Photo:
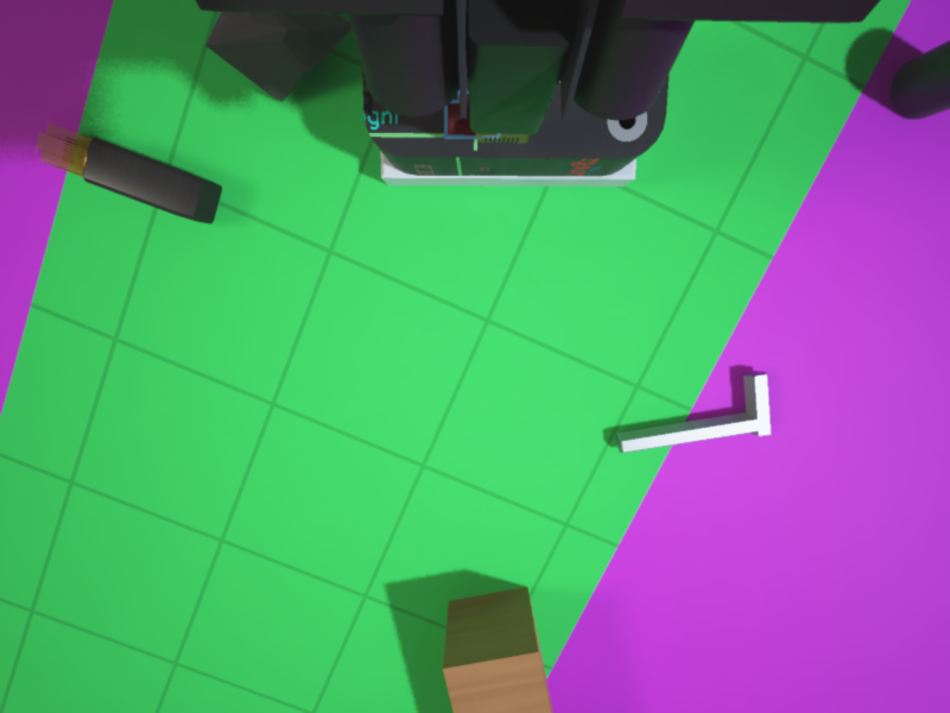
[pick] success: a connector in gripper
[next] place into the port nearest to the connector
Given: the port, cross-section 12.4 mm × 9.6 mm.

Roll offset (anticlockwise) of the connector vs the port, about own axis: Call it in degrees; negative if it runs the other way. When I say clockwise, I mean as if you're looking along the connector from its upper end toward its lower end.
-1
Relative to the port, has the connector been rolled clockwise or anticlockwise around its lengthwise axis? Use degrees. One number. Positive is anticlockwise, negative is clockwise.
-1
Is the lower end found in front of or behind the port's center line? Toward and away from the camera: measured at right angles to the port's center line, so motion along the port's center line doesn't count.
in front
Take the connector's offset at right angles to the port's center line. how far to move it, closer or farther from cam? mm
farther, 4.9 mm
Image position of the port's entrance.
(472, 119)
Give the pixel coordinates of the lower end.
(501, 127)
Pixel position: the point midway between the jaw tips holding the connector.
(513, 58)
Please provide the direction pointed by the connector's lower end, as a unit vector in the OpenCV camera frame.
[0.00, -0.17, 0.99]
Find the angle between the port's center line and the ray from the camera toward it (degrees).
17
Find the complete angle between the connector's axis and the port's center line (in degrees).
0
